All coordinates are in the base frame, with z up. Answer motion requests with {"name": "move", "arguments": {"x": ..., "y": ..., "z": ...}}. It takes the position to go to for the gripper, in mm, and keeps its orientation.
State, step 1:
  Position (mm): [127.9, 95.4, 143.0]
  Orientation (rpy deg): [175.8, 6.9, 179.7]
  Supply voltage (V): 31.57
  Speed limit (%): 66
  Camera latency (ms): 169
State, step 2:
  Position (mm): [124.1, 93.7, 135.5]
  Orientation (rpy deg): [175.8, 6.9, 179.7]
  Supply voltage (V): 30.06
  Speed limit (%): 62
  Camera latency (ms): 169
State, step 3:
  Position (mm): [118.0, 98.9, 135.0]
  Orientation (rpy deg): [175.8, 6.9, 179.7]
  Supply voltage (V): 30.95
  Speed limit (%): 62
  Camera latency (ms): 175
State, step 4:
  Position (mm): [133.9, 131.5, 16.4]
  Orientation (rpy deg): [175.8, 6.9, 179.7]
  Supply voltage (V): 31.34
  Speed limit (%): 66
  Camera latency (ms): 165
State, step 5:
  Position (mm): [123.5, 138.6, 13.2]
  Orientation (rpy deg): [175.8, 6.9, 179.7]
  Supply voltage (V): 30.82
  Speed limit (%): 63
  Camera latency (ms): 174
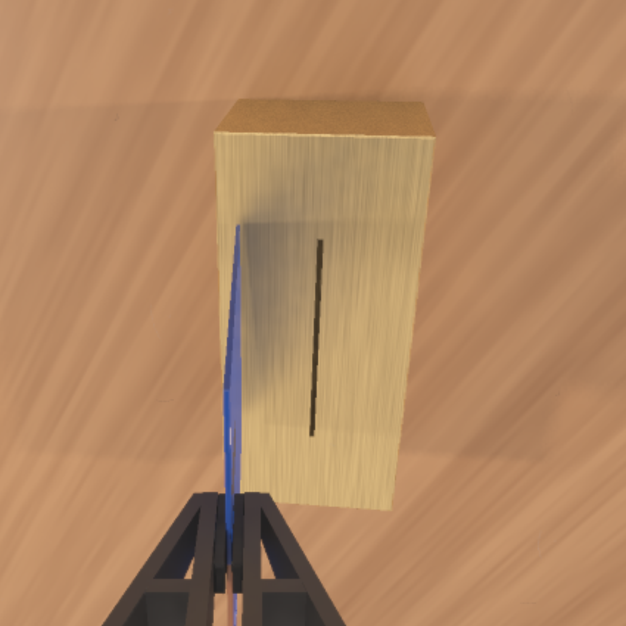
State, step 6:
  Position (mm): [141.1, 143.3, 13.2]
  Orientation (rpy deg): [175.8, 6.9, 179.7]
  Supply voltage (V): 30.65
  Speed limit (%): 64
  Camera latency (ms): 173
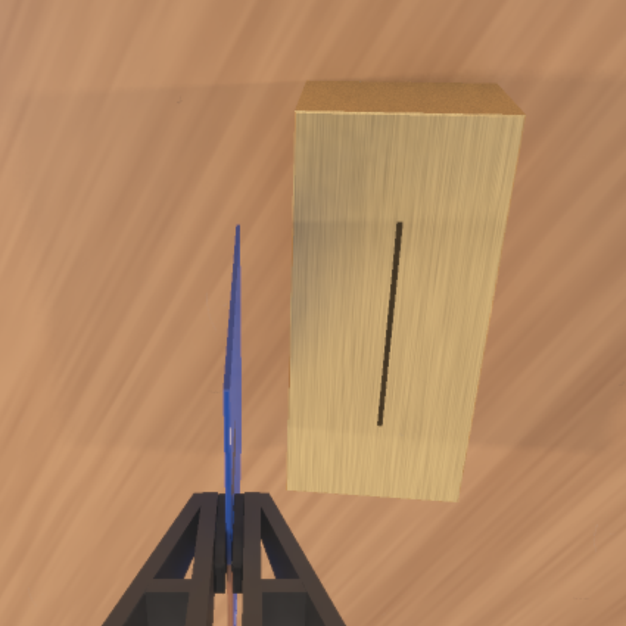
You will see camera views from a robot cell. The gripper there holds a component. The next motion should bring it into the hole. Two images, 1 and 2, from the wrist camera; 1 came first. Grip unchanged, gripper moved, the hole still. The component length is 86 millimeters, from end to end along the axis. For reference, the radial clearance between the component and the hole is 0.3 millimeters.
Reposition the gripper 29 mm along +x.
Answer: {"name": "move", "arguments": {"x": 170.1, "y": 143.3, "z": 13.2}}
